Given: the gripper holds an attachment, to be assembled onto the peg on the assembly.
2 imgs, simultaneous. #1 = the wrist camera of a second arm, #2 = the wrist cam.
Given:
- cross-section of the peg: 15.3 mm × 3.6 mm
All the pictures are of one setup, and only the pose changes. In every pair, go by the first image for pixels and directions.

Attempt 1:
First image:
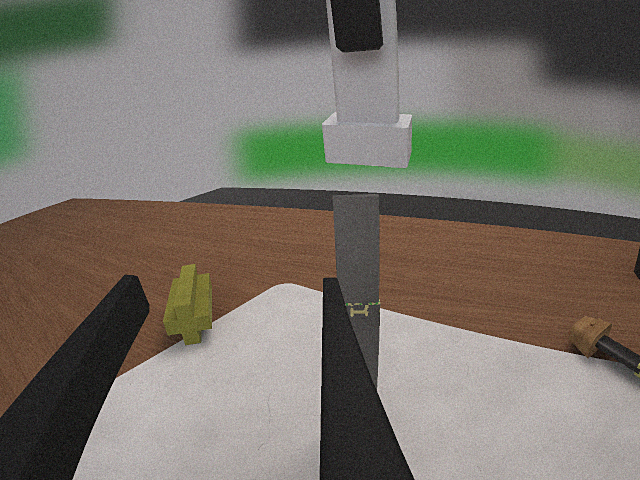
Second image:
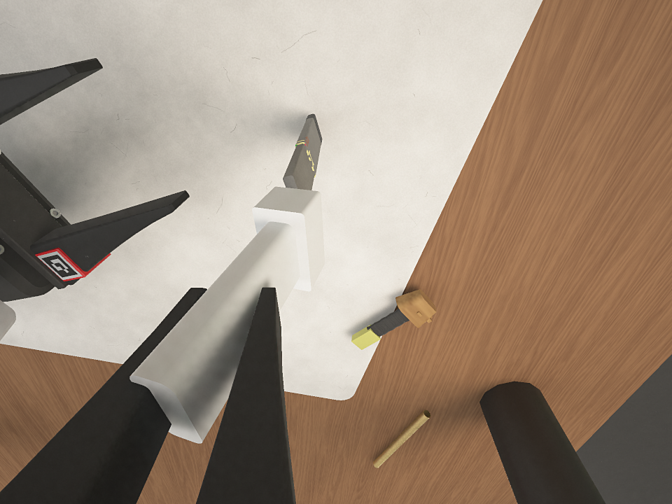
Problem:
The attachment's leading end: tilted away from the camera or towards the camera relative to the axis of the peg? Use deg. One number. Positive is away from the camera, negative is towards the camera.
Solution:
+17

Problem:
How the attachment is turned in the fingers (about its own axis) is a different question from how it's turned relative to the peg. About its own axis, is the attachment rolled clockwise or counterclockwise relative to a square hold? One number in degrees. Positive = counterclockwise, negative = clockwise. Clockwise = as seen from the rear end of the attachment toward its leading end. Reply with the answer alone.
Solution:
+1

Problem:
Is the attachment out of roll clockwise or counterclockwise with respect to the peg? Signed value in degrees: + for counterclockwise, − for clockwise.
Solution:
-15

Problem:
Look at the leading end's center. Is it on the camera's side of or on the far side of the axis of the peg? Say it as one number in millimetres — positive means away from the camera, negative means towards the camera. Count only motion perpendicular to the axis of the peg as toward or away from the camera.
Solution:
+2

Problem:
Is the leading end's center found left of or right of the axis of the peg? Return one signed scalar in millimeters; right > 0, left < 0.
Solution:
+5
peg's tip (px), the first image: (355, 195)
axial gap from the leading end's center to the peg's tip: 13 mm

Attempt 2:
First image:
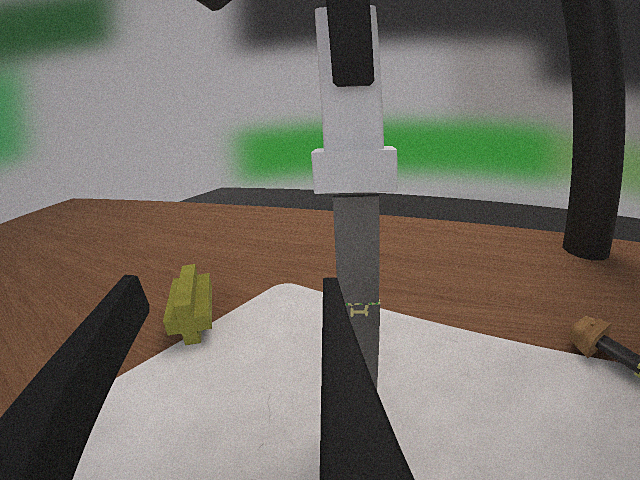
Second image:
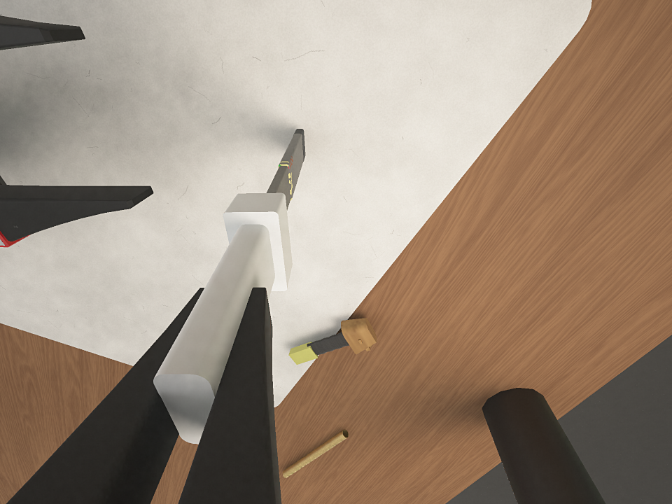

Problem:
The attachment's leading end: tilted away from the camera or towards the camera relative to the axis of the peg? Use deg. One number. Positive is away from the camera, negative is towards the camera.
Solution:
0

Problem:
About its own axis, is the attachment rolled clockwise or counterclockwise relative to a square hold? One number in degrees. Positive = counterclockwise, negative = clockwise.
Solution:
0

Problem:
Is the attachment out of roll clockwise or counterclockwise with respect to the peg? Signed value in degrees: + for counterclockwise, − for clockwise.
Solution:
0

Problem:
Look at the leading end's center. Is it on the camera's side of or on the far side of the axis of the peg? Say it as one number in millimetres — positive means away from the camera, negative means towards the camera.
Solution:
0

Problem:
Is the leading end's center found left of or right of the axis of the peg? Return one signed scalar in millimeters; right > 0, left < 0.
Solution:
0
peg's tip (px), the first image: (355, 195)
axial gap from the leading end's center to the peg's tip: 3 mm
